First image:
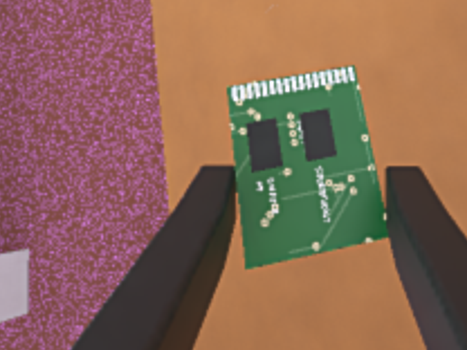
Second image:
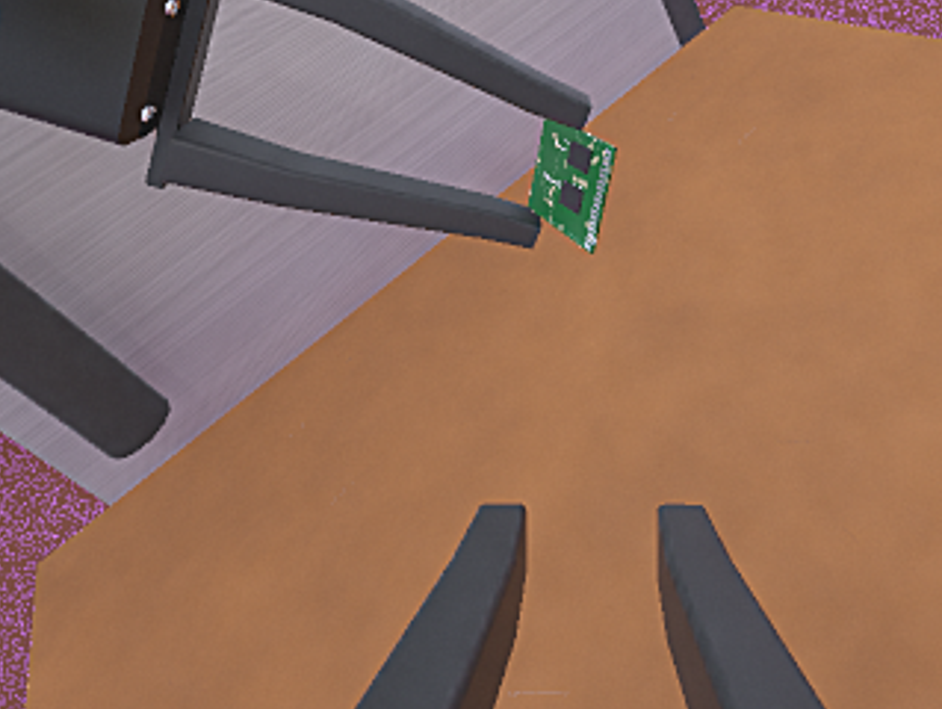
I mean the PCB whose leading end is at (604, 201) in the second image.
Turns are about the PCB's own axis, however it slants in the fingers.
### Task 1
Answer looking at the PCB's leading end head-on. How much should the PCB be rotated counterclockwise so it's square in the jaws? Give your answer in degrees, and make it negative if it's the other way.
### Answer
-5

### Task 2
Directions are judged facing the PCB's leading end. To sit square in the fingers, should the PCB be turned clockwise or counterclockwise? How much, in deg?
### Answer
5° clockwise
